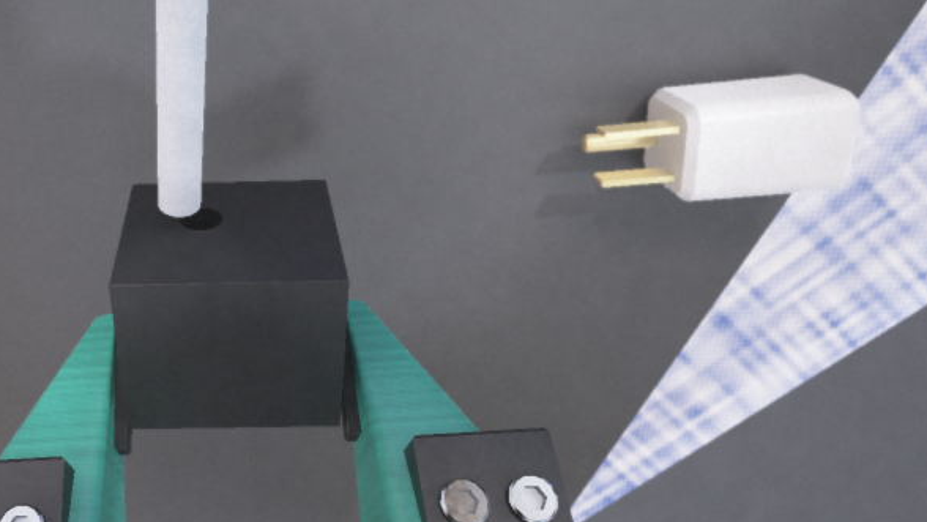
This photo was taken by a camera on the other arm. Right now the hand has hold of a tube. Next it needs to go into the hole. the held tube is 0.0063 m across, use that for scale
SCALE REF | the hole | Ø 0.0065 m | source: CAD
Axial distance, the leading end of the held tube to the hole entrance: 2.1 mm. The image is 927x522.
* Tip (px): x=179, y=203
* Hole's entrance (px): x=201, y=219
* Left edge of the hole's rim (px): x=179, y=220
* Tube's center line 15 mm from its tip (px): x=180, y=117
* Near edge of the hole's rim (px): x=202, y=230
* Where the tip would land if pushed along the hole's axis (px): x=180, y=215
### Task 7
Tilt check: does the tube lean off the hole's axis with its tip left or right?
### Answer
Left
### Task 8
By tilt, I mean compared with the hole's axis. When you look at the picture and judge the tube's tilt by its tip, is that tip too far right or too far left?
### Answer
The tip is too far left.
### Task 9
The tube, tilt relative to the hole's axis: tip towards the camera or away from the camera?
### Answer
Away
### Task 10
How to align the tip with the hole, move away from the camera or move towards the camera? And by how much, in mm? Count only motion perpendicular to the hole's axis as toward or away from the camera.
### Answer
1 mm towards
